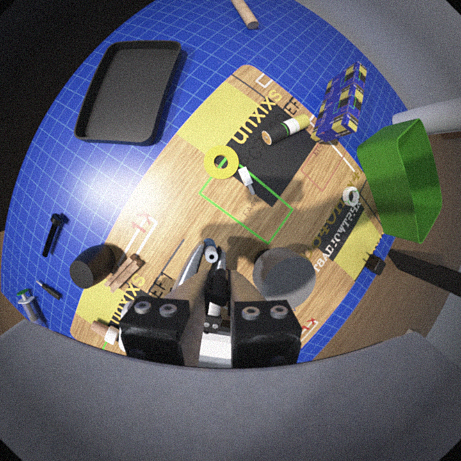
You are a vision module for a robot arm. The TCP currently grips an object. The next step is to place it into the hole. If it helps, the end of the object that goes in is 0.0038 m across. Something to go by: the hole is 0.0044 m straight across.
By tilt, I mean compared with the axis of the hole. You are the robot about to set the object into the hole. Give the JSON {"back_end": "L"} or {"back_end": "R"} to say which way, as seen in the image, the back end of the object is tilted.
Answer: {"back_end": "L"}
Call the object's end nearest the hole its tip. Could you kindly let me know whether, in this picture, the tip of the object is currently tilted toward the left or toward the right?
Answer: The tip is tilted toward the right.
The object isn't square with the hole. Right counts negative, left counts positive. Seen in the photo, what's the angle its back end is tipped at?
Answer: 9°
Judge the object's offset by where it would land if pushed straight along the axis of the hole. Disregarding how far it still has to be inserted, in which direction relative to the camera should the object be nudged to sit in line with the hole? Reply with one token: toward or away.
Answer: toward
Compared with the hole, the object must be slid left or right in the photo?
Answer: Left
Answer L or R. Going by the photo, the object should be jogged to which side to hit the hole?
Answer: L
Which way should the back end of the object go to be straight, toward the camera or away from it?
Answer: Away from the camera, by 4°.
